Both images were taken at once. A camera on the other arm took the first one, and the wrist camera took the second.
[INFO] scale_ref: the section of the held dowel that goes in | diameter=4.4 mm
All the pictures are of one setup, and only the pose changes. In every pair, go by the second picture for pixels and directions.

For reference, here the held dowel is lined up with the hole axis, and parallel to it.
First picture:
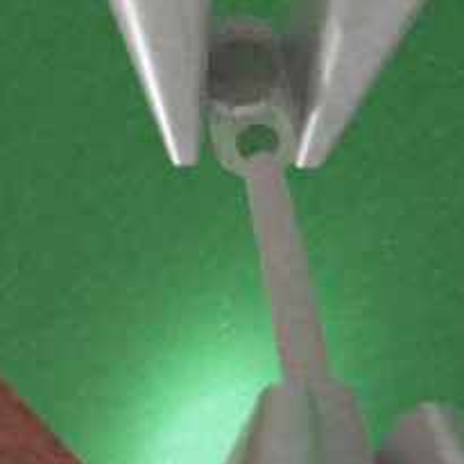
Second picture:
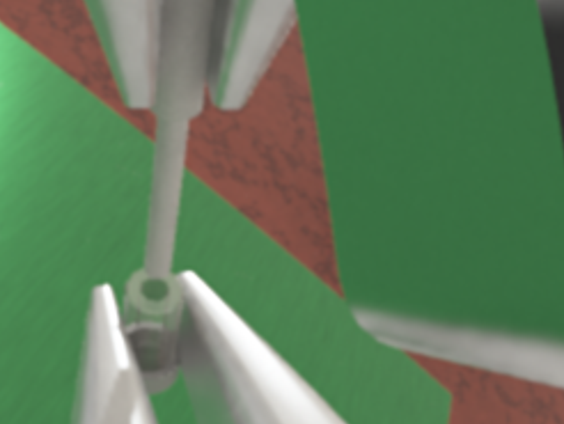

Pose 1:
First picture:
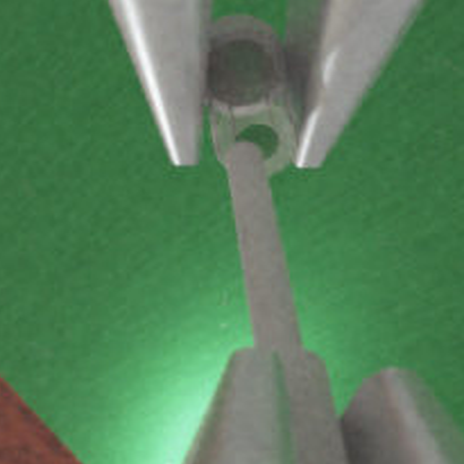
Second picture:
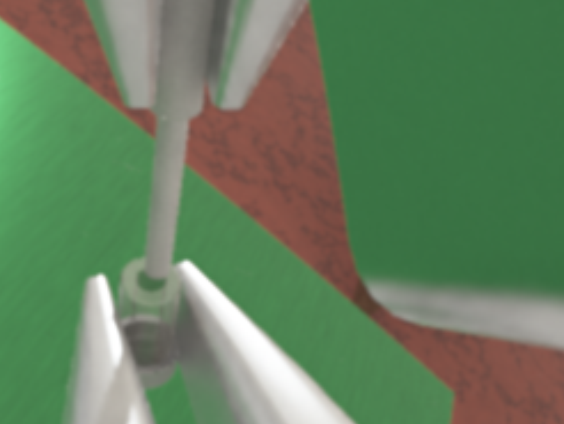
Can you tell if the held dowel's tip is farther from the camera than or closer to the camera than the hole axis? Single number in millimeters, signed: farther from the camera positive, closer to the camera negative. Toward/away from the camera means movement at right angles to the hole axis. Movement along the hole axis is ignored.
+2.2

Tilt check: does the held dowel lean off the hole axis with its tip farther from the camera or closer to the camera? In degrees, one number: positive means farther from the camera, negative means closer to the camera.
0
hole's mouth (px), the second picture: [150, 279]
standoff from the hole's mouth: 0.2 mm

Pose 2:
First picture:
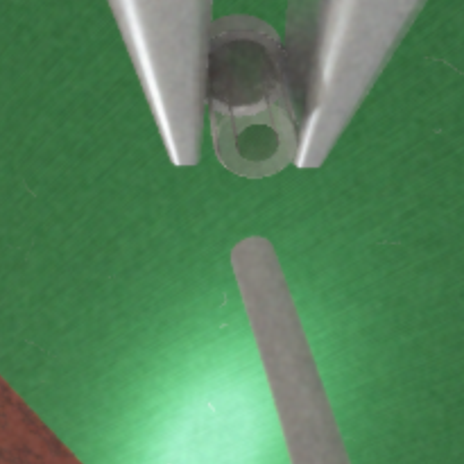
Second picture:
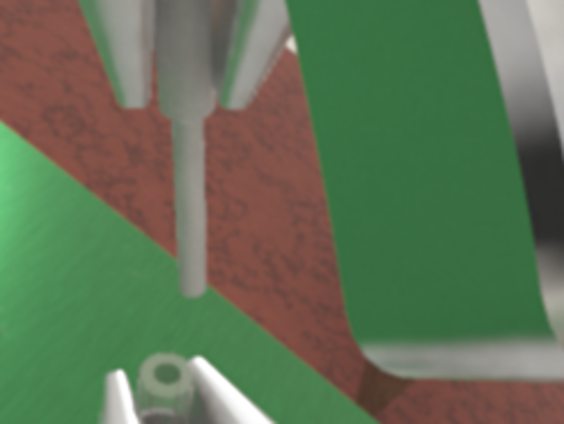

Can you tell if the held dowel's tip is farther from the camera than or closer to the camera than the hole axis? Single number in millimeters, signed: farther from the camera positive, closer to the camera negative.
+1.5

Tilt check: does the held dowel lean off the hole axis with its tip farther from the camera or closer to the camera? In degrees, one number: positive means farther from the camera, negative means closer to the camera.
+2
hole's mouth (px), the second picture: [167, 373]
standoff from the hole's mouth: 20.5 mm

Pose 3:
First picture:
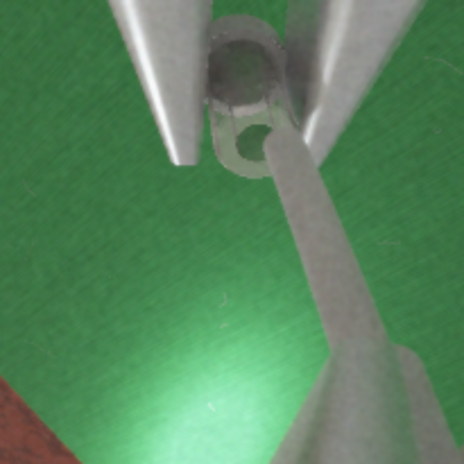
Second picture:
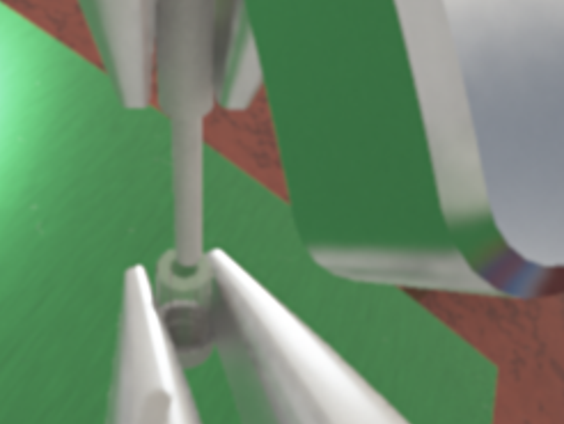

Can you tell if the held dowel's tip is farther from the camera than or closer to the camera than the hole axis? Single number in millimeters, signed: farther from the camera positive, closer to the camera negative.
-5.9

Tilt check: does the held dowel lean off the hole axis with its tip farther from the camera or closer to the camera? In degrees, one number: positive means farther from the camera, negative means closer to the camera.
+4
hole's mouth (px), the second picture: [184, 267]
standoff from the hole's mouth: 10.0 mm
